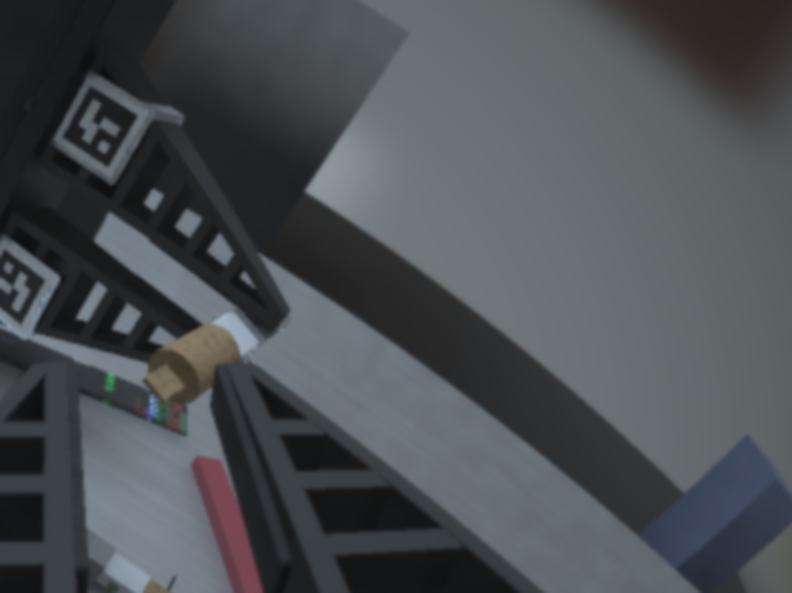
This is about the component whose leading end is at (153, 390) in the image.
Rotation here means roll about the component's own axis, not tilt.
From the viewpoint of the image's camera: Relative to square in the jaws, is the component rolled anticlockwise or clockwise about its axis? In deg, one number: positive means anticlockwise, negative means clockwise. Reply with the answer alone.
-12
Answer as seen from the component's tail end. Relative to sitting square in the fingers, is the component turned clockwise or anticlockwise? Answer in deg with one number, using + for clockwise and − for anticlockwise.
-12
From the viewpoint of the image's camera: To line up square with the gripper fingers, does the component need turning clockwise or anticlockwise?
anticlockwise
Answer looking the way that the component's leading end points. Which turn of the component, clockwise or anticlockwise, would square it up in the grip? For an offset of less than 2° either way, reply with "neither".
clockwise
